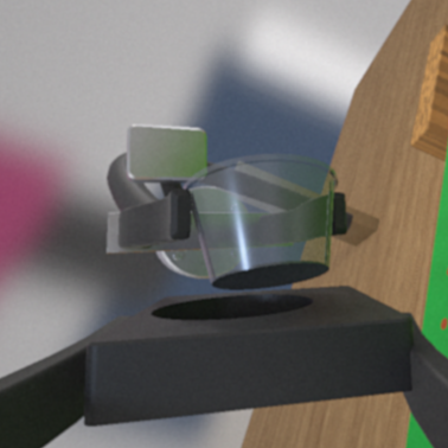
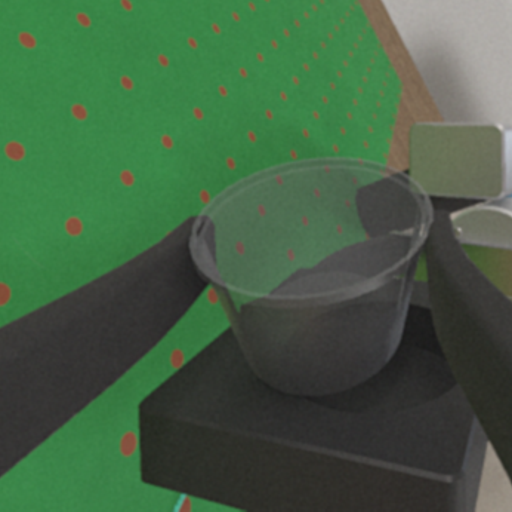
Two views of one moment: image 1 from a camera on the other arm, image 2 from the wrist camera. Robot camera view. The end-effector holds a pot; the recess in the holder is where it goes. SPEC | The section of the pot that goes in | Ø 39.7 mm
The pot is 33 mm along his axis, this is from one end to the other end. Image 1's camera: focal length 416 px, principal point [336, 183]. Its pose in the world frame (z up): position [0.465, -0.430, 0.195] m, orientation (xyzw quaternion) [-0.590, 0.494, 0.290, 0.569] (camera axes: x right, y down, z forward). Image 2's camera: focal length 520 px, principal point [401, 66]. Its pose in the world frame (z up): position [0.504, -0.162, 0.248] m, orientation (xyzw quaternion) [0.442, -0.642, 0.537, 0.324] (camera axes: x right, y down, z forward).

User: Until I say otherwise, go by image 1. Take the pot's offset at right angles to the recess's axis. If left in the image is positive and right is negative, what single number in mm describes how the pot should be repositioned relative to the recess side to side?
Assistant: +11.8 mm

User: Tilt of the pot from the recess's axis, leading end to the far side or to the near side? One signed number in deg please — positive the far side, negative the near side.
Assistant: -15.7

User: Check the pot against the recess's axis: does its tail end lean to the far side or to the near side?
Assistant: far side

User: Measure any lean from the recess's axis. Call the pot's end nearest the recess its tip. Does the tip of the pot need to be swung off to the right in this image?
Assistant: No.

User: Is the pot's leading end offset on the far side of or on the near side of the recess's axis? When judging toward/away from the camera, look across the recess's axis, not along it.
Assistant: far side

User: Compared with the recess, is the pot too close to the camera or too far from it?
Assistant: Too far
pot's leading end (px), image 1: [272, 277]
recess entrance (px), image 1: [235, 304]
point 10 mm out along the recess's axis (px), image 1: [235, 272]
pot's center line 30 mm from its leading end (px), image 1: [263, 196]
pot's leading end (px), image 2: [325, 325]
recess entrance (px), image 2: [377, 347]
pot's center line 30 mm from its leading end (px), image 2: [316, 223]
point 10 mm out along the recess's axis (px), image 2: [376, 309]
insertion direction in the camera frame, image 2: [0.02, 1.00, 0.03]
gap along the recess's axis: 7.3 mm
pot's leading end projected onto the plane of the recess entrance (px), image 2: [325, 353]
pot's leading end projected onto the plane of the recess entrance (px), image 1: [272, 299]
